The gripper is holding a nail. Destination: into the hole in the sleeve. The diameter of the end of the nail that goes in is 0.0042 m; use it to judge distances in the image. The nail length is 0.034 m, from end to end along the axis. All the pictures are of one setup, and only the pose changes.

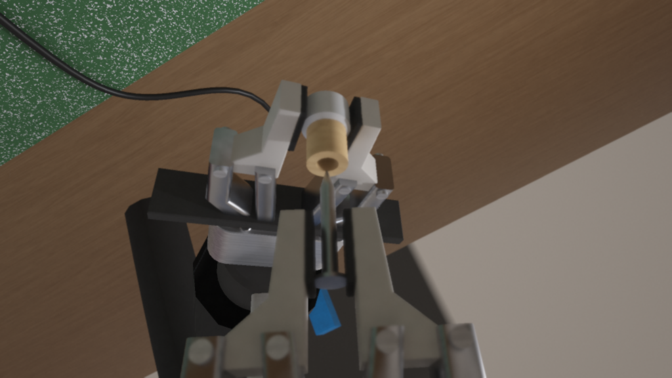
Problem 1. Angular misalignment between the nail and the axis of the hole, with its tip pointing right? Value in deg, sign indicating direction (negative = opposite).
0

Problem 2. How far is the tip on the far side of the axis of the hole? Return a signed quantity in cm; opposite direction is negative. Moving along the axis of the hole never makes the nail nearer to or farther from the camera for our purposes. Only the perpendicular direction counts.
0.06

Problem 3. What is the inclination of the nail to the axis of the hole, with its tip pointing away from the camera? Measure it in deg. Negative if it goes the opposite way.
0
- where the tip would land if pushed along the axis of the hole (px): (326, 165)

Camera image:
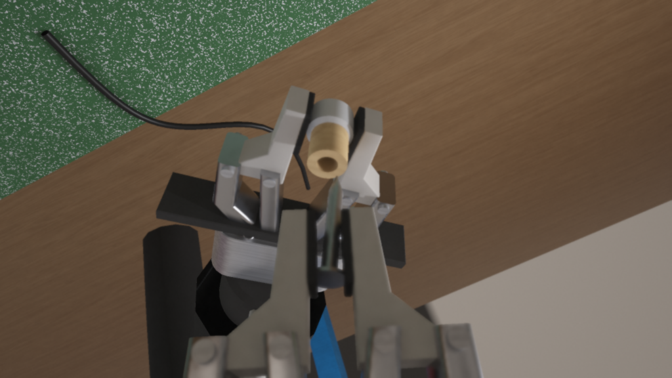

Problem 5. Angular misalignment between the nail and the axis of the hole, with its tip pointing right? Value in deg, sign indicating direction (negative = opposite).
1

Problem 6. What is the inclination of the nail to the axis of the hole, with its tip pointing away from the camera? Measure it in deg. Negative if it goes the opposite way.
0
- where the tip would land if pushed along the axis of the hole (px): (337, 165)

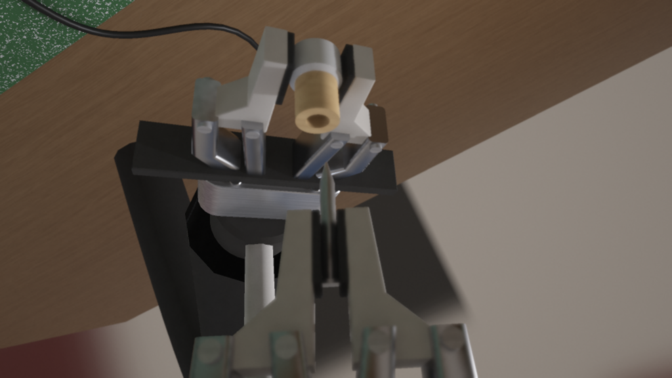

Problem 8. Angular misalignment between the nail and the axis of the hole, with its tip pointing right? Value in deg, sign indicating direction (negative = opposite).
1

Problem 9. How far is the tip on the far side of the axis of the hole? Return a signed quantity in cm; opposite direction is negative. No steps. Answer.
0.73

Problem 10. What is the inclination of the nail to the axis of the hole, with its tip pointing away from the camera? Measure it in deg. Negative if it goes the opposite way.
-5
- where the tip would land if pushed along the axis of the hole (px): (324, 135)

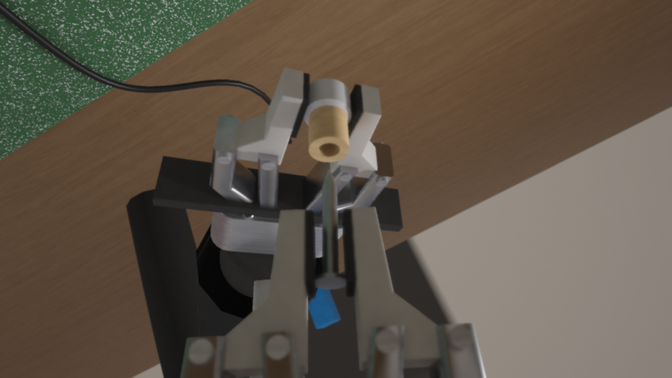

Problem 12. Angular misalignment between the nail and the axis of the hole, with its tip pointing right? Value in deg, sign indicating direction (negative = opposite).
1

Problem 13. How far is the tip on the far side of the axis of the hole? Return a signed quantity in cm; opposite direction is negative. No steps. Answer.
-0.03

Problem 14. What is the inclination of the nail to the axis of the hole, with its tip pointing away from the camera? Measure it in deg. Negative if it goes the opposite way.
-1
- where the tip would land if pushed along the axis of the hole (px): (328, 149)

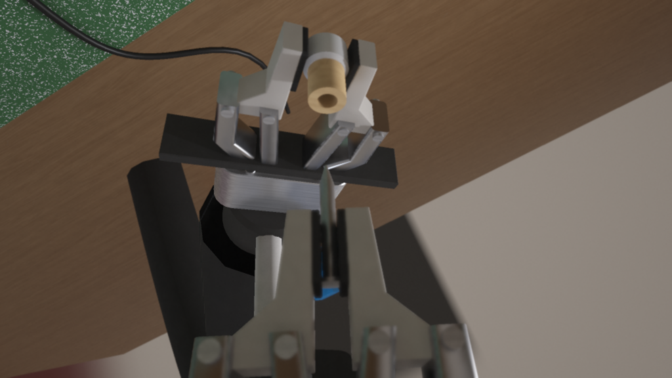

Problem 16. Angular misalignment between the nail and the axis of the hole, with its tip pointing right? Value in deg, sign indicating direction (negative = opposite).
0

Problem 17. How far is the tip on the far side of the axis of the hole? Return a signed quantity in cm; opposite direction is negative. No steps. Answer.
-0.06

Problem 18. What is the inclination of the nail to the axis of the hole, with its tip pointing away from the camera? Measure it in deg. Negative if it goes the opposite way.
-4
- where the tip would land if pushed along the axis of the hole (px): (323, 99)

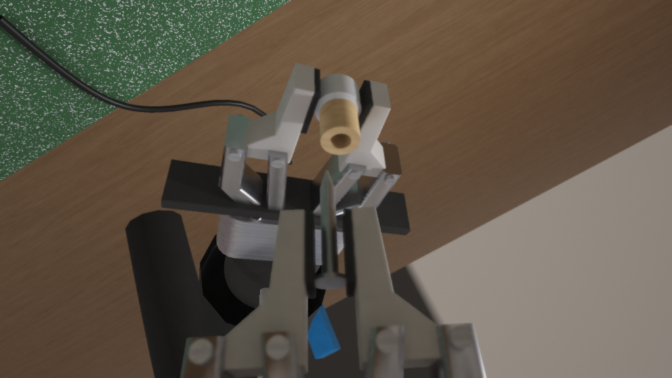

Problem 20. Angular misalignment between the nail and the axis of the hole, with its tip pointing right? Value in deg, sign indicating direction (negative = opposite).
1

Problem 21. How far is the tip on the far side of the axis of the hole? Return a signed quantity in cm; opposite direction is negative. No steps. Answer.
0.09

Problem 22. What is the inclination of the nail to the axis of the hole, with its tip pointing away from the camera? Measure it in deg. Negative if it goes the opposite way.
-4
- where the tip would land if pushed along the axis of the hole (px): (325, 144)

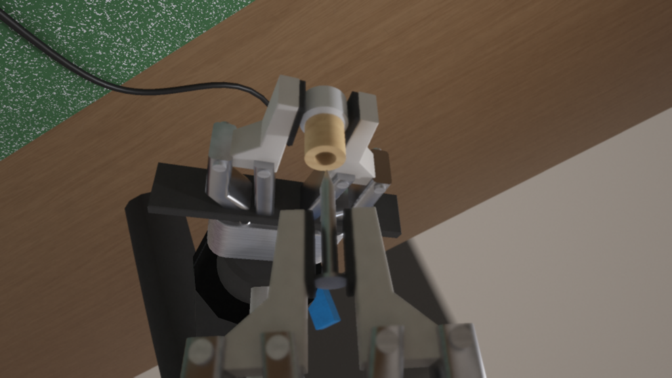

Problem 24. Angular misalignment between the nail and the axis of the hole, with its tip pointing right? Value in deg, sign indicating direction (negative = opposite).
0

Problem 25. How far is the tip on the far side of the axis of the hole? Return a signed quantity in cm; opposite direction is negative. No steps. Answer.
0.01

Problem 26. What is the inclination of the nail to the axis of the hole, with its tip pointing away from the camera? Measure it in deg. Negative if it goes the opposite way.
0
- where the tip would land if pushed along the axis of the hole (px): (326, 158)

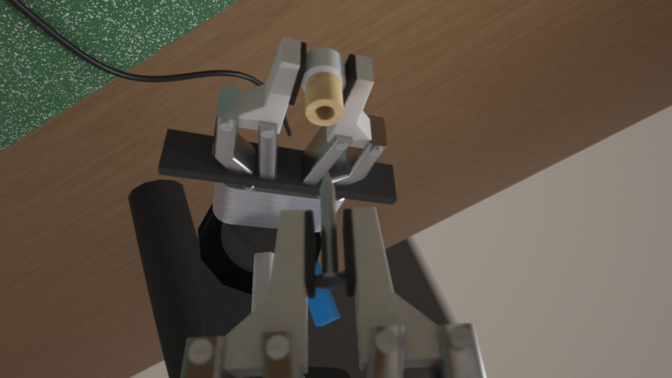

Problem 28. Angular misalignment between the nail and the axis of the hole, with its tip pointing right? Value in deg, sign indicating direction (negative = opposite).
0

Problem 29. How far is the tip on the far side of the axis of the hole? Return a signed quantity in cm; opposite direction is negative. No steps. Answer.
0.00

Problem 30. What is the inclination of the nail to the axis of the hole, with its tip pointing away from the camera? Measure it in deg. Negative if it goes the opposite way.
0
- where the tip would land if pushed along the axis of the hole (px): (324, 113)
